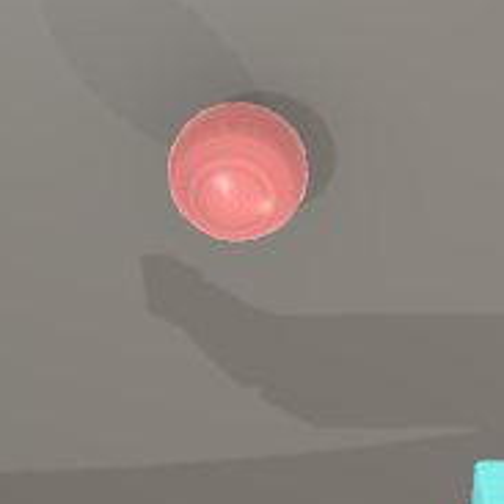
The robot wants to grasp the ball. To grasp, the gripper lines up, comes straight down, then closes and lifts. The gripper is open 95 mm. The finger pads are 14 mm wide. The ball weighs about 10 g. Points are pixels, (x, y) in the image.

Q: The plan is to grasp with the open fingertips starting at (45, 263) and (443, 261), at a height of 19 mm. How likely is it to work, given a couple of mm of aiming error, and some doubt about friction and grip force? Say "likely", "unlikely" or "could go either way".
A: unlikely
